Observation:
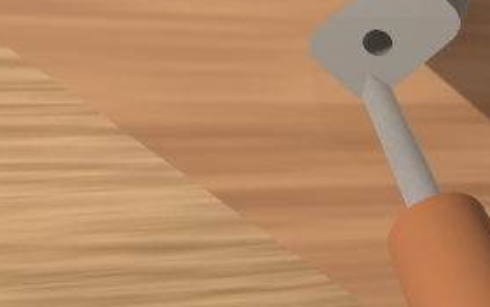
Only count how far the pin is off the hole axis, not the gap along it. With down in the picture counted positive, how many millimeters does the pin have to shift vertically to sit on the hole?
-3.7 mm

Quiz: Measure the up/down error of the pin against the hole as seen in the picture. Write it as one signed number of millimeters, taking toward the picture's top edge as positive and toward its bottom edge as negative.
-3.7 mm

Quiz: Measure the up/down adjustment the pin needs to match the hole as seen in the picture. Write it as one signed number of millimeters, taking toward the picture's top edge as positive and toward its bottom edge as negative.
+3.7 mm

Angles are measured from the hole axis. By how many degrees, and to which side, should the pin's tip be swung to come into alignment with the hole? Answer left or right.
19 degrees, right

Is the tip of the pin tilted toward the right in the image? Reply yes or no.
no

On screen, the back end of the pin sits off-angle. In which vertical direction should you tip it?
Up

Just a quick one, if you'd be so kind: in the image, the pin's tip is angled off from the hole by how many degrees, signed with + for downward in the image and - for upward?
-13°

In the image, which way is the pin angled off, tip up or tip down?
Tip up
